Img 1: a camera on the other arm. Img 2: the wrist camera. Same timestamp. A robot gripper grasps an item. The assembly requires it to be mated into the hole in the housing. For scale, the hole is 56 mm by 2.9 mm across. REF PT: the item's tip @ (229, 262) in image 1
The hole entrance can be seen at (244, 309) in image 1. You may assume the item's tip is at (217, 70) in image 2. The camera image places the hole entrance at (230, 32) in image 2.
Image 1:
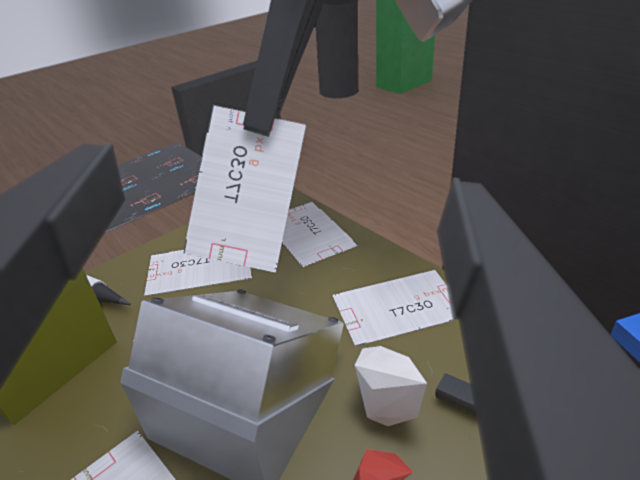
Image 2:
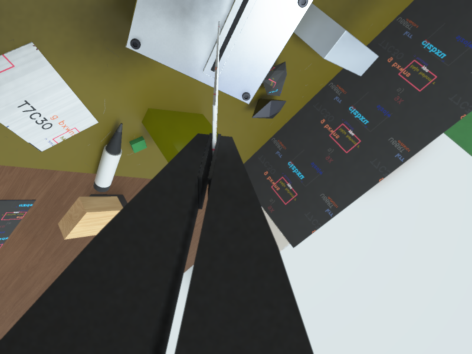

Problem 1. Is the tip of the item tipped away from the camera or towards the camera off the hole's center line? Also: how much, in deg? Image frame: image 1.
1.1° towards
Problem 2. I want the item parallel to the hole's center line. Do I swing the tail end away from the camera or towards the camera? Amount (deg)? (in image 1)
1.1° towards
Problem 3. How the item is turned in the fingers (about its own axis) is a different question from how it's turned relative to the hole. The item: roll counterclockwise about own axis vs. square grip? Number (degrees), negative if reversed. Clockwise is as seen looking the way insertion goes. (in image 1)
-0.3
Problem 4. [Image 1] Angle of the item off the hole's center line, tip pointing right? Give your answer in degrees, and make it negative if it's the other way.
0.3
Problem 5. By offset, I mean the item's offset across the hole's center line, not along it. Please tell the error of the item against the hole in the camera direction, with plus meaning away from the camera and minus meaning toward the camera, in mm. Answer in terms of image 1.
+9.6 mm
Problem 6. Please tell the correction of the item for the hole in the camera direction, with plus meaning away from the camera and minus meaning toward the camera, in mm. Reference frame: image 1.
-9.6 mm
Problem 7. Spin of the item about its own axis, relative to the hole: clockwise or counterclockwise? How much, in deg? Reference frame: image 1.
23.7° counterclockwise
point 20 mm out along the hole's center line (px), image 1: (251, 274)
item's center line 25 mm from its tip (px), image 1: (238, 220)
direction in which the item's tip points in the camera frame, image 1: [-0.20, 0.98, 0.03]
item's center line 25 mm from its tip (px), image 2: (216, 90)
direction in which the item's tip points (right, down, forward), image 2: [-0.03, -0.71, 0.70]
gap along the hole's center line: 22.9 mm
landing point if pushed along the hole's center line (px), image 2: (217, 55)
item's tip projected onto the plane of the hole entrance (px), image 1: (221, 301)
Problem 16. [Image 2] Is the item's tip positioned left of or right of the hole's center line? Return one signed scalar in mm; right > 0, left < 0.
-8.8
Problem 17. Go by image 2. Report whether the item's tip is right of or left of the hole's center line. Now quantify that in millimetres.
8.8 mm left
